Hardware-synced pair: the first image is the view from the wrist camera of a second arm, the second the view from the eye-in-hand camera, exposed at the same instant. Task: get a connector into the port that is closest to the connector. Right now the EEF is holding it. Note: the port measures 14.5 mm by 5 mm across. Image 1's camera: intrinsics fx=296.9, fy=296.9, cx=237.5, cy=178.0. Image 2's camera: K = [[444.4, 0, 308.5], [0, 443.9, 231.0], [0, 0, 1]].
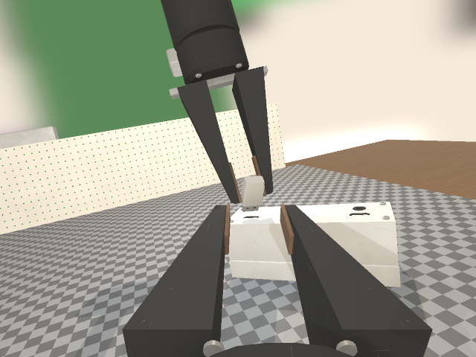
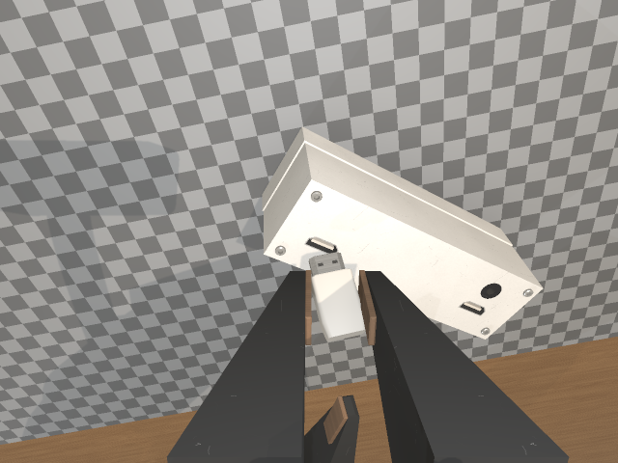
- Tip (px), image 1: (250, 209)
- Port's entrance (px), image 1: (251, 217)
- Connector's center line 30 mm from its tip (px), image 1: (253, 183)
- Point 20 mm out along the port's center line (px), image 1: (247, 195)
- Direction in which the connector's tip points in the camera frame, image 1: [-0.08, 0.78, 0.62]
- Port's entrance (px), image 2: (322, 245)
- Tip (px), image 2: (324, 255)
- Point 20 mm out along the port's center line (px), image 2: (328, 276)
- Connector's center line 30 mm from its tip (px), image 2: (343, 324)
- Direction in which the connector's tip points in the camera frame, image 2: [-0.23, -0.89, 0.40]
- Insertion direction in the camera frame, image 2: [-0.08, -0.58, 0.81]
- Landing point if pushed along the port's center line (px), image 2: (323, 245)
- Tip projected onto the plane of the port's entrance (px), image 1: (251, 217)

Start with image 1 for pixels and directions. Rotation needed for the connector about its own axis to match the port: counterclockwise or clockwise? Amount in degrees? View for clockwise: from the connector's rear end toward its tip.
Clockwise, 31.2°

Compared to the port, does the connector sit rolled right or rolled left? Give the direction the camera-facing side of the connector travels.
Right

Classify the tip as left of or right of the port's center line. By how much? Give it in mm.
Right, 0.1 mm

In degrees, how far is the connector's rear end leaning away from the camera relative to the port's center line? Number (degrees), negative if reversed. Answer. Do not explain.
-27.7
